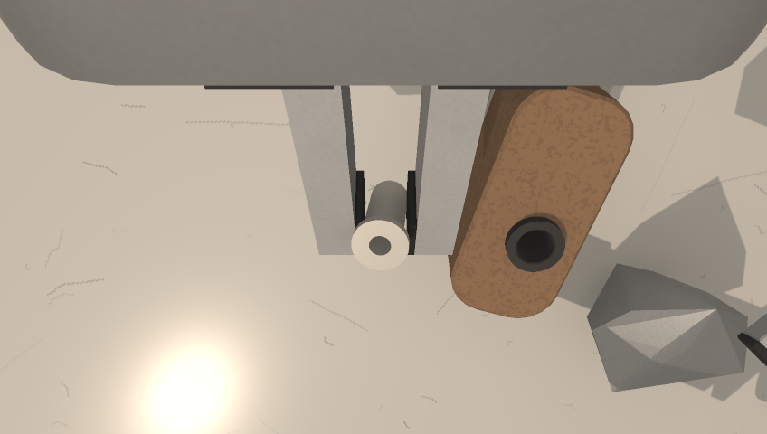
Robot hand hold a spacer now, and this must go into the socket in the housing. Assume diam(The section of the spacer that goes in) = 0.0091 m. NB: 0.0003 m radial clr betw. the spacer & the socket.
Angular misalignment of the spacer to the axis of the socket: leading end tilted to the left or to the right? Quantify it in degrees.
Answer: 3.6° right
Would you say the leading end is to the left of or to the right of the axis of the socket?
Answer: Left
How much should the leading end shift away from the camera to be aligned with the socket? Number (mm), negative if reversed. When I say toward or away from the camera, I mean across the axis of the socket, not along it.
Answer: 23.1
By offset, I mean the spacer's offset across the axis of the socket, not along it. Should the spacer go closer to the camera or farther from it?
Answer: Farther
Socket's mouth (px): (535, 247)
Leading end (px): (389, 197)
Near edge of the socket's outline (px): (533, 230)
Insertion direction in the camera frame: [0.03, -0.44, 0.90]
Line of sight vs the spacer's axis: 25.6°
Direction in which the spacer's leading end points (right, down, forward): [0.09, -0.45, 0.89]
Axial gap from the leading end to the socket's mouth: 2.3 mm
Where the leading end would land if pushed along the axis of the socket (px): (389, 193)
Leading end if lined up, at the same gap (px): (537, 251)
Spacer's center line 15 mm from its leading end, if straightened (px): (388, 224)
